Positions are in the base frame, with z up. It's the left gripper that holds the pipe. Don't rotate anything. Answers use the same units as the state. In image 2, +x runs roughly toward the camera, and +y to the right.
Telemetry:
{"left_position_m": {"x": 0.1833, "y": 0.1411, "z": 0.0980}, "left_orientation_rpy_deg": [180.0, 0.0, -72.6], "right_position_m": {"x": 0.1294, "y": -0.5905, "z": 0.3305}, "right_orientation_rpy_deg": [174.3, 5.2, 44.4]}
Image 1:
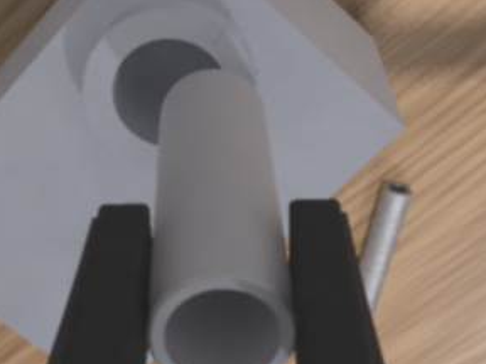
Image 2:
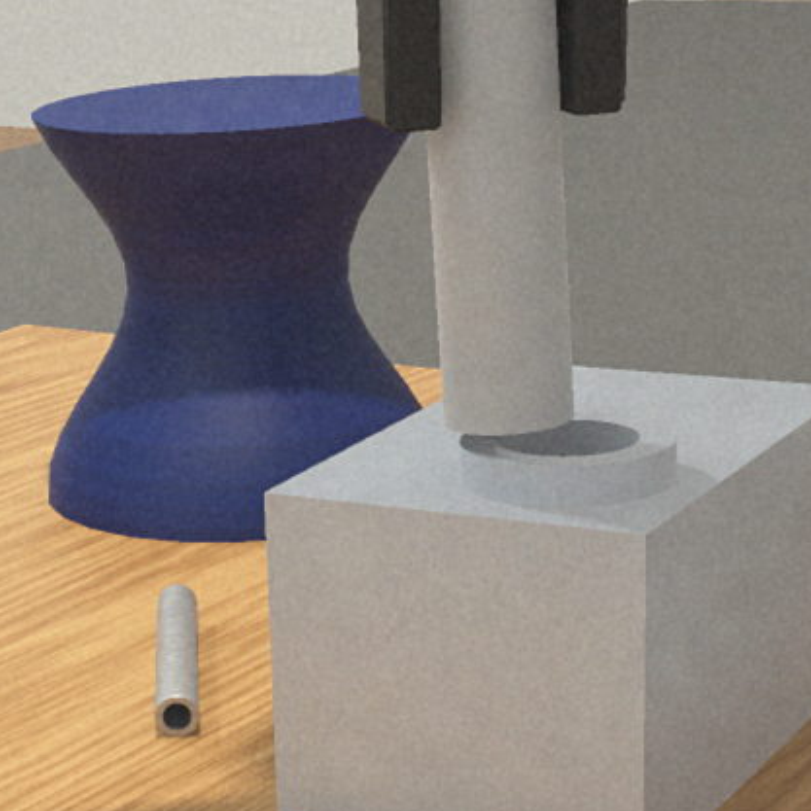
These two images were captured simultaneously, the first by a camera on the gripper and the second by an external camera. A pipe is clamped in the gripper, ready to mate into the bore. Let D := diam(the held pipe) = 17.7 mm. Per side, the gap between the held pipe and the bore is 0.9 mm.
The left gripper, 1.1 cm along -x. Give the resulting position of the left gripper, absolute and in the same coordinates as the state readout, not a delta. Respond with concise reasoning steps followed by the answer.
Now at {"x": 0.1833, "y": 0.1411, "z": 0.0980}
Move by {"x": -0.0110, "y": 0.0000, "z": 0.0000}
x: 0.1833 - 0.0110 = 0.1723
y: 0.1411 + 0.0000 = 0.1411
z: 0.0980 + 0.0000 = 0.0980
So: {"x": 0.1723, "y": 0.1411, "z": 0.0980}
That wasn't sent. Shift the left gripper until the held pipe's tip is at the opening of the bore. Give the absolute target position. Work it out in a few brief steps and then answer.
Now at {"x": 0.1833, "y": 0.1411, "z": 0.0980}
Move by {"x": 0.0013, "y": 0.0078, "z": -0.0026}
x: 0.1833 + 0.0013 = 0.1846
y: 0.1411 + 0.0078 = 0.1489
z: 0.0980 - 0.0026 = 0.0954
So: {"x": 0.1846, "y": 0.1489, "z": 0.0954}
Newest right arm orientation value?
[174.3, 5.2, 44.4]
